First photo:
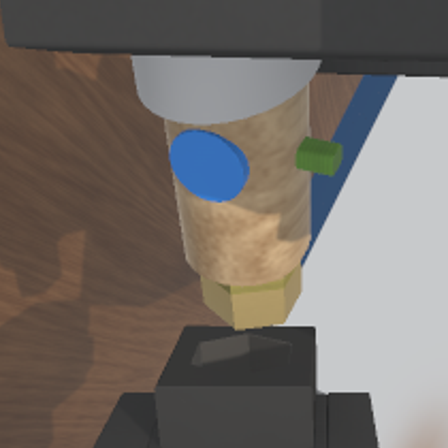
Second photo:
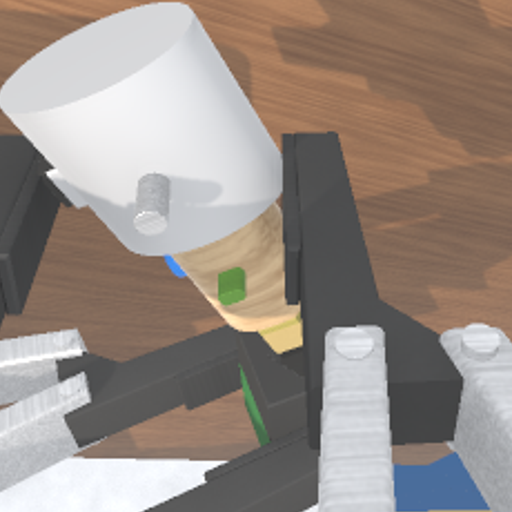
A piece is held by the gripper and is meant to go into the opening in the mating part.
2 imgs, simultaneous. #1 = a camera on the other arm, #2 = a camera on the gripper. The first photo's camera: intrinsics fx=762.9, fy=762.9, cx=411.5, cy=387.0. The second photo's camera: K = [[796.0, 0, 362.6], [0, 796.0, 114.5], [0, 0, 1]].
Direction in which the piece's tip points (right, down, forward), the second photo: [0.34, 0.69, 0.63]
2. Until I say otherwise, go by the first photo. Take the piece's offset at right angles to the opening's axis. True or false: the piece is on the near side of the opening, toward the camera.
True
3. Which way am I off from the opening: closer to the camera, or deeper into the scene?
Closer to the camera.
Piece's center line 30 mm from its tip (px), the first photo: (239, 124)
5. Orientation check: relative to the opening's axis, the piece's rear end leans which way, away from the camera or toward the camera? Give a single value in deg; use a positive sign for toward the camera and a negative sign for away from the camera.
22
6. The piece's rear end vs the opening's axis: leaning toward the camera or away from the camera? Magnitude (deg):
Toward, 22 deg
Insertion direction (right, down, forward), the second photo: [0.01, 0.85, 0.53]
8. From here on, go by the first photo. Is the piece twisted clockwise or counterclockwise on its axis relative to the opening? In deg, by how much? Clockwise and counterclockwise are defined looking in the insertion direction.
Clockwise, 17 deg
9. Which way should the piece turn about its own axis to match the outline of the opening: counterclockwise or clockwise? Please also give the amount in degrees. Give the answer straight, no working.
Counterclockwise, 17 deg
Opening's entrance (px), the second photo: (309, 342)
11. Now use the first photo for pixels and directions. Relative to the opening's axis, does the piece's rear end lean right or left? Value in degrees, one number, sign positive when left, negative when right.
2
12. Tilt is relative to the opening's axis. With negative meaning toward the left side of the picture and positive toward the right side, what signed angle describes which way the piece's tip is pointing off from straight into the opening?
+2°
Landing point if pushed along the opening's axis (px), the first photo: (257, 362)
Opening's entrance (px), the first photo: (243, 353)
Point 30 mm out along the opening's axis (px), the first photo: (232, 171)
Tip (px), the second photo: (293, 320)
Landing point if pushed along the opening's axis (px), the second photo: (296, 357)
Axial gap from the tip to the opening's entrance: 10.7 mm
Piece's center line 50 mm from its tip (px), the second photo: (169, 156)
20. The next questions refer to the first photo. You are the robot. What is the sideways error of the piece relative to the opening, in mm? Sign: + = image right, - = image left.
+2.2 mm
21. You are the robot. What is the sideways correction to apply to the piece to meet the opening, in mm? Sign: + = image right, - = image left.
-2.2 mm
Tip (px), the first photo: (254, 300)
